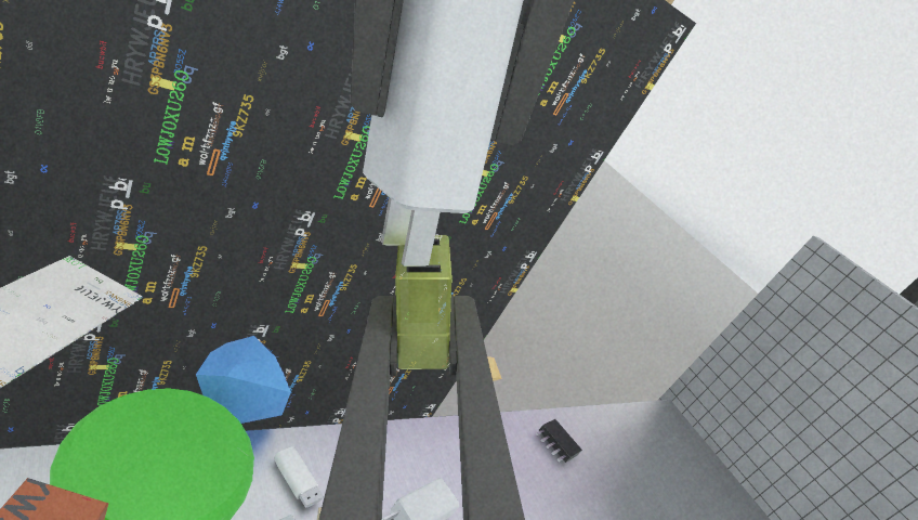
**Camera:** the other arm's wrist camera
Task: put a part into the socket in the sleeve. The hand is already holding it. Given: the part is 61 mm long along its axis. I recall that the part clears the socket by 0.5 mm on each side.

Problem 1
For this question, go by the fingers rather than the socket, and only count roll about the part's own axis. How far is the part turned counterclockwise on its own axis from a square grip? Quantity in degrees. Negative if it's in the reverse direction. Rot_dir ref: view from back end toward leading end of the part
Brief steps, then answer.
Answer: Across its leading end, its midline runs from [391, 254] to [415, 254]
Square in the fingers, that would run from [390, 252] to [416, 257]
So it's rolled about 25° counterclockwise
Answer: +25

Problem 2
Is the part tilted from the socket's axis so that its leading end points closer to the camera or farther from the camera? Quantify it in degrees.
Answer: 10 degrees closer

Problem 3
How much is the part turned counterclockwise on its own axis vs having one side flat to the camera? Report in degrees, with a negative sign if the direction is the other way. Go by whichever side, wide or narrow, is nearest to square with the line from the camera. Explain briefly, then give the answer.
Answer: Across its leading end, its midline runs from [391, 254] to [415, 254]
Square to the camera, that would run from [390, 252] to [416, 257]
So it's rolled about 28° counterclockwise
Answer: +28

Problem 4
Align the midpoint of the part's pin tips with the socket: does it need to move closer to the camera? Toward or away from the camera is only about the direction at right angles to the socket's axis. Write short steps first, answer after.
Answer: Leading end at [403, 254], socket at [423, 254]
Gap along the axis ≈ 1.5 mm
Pushed straight in, it lands at [403, 260]
Its miss has a component of 5.3 px closer to the camera
Scale that way ≈ 2.12 px/mm
Offset = 5.3 / 2.12 = 2.5 mm
Answer: no

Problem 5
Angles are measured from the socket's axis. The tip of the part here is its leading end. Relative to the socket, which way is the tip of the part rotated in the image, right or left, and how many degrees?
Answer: Left, 11 degrees

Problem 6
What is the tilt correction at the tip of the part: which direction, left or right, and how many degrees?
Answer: Right, 11°

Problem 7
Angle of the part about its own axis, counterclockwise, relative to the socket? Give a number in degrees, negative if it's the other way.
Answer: +25

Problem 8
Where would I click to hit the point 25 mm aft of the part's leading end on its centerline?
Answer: [423, 152]

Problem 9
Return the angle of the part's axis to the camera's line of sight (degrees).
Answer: 69

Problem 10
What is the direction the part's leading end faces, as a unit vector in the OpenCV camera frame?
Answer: [-0.22, 0.91, 0.35]

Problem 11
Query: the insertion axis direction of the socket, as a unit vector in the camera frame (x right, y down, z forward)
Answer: [-0.04, 0.85, 0.52]

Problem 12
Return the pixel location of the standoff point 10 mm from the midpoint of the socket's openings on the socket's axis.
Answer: [424, 218]
